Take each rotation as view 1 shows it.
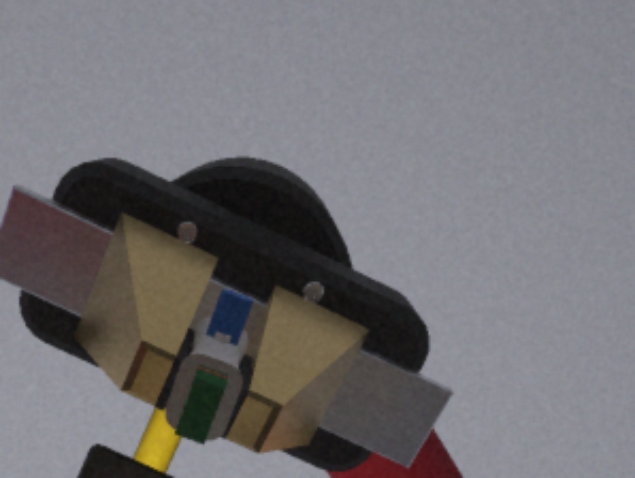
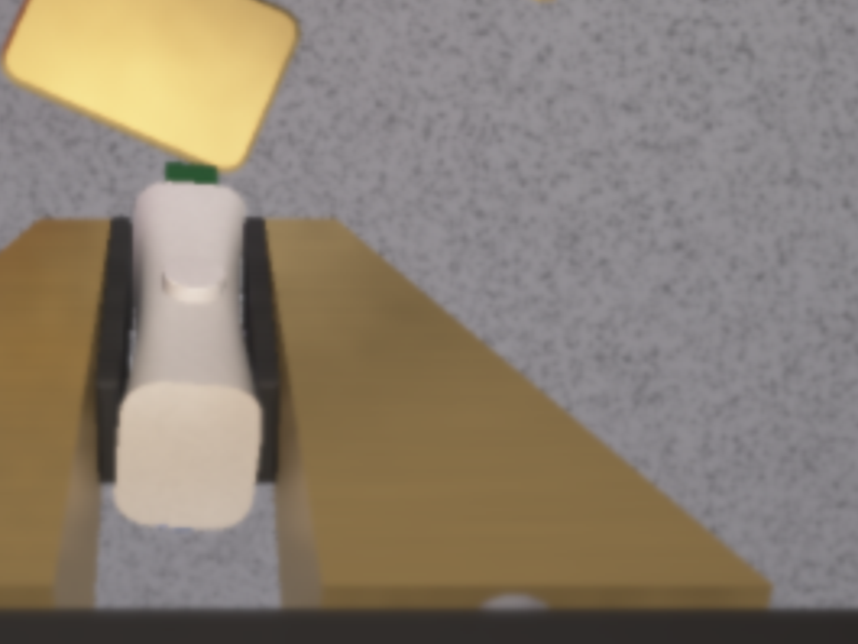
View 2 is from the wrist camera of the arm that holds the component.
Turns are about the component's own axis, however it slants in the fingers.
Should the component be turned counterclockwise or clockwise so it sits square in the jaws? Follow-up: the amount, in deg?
clockwise, 5°
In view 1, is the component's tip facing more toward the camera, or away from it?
toward
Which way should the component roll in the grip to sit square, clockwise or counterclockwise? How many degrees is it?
clockwise, 5°
